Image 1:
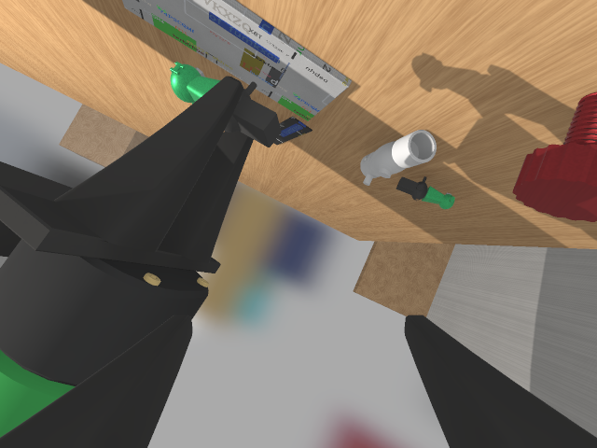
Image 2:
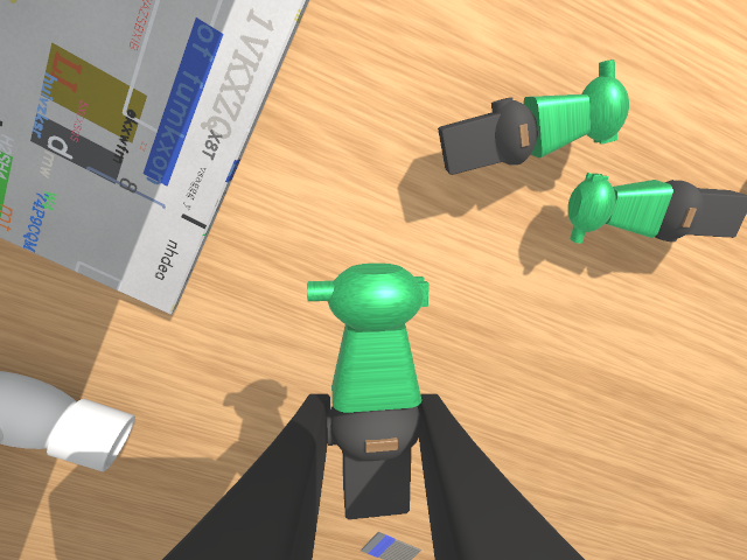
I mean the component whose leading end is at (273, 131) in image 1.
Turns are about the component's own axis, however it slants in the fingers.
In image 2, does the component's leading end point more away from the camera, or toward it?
Away
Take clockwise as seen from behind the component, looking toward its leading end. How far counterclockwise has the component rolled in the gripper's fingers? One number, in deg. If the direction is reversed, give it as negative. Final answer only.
7
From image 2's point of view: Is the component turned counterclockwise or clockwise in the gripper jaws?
Counterclockwise
